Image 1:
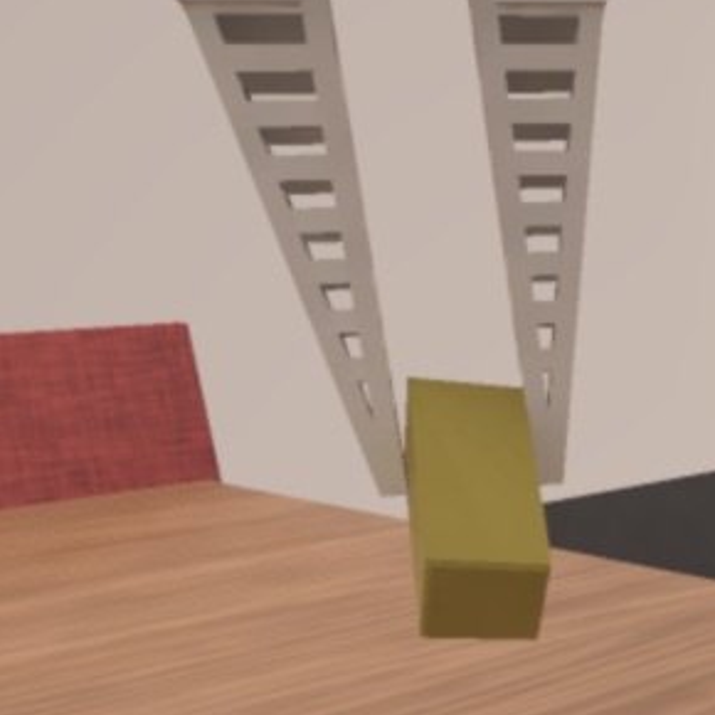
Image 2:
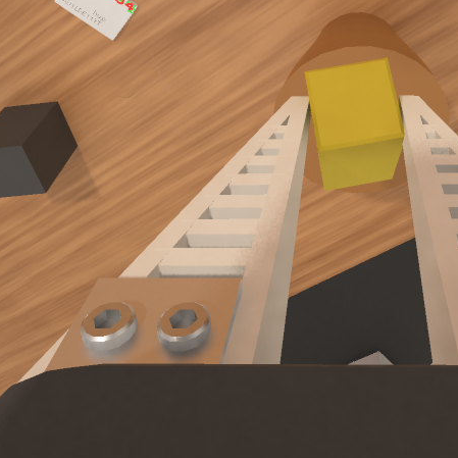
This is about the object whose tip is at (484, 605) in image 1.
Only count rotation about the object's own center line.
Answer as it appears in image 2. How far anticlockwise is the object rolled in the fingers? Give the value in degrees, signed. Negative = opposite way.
10
